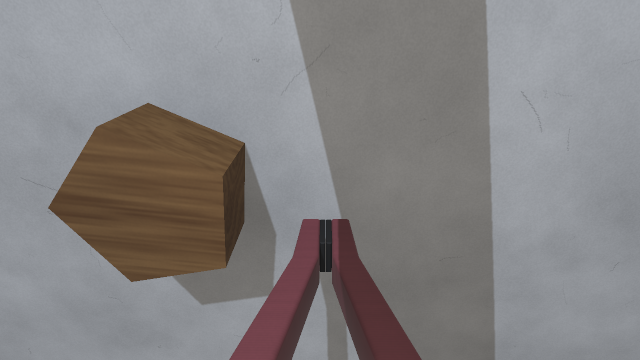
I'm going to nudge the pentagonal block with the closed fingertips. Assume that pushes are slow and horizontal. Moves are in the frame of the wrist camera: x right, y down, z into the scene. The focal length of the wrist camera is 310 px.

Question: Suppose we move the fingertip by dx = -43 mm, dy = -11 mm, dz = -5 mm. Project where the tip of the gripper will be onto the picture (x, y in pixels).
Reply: [217, 208]

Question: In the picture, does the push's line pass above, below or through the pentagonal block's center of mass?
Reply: Through it

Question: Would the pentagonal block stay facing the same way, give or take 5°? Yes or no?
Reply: Yes
